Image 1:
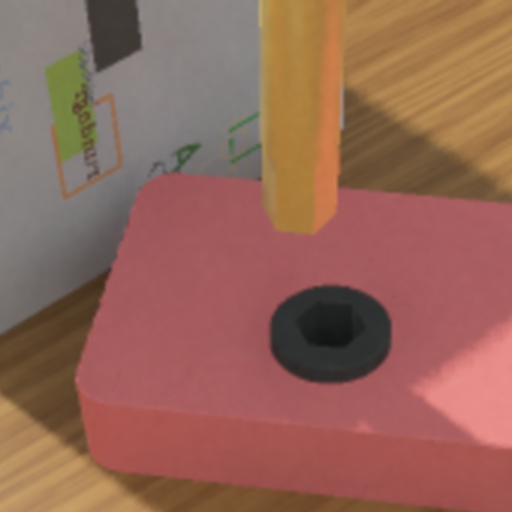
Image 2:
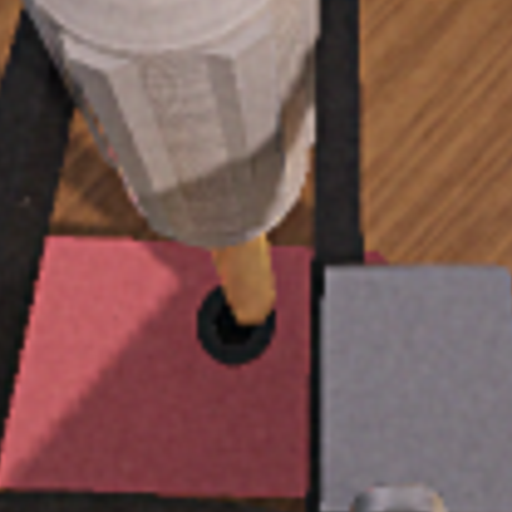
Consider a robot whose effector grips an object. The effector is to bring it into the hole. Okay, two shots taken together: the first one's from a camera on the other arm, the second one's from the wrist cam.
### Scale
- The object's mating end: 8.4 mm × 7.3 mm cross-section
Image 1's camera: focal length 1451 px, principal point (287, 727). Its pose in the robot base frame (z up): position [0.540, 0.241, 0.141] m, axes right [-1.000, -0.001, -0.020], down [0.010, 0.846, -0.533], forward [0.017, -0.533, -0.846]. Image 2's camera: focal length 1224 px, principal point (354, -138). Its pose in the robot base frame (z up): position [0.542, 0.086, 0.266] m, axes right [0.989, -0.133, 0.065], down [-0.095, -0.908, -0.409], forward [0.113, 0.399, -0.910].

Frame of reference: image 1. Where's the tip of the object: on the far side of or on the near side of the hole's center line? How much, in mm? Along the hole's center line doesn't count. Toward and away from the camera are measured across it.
Near side, 2 mm
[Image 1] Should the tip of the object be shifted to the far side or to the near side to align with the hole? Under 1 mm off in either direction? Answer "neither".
Far side
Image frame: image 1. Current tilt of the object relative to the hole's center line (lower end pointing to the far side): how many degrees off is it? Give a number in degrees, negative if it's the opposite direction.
+7
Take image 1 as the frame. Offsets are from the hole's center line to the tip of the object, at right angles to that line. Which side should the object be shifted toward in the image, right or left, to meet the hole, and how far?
Right, 4 mm
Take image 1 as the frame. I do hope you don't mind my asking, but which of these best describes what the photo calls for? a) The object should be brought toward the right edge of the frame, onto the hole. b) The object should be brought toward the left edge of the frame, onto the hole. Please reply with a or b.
a
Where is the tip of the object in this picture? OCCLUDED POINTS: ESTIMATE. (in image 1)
(299, 211)
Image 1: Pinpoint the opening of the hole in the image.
(330, 324)
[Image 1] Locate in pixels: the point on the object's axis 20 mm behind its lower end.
(301, 61)
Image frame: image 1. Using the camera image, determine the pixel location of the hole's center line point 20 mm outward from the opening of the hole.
(331, 188)
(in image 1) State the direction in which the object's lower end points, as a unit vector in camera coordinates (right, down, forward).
[-0.01, 0.43, 0.90]
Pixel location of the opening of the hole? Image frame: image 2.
(235, 322)
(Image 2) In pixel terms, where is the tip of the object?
(252, 300)
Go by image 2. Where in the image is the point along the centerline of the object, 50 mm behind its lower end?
(235, 231)
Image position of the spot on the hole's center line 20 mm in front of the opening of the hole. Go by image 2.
(233, 314)
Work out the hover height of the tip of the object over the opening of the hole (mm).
18 mm
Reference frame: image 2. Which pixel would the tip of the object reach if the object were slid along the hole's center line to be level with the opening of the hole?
(253, 308)
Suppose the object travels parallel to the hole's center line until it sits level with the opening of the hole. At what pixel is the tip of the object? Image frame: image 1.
(301, 336)
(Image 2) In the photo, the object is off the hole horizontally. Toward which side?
The right side
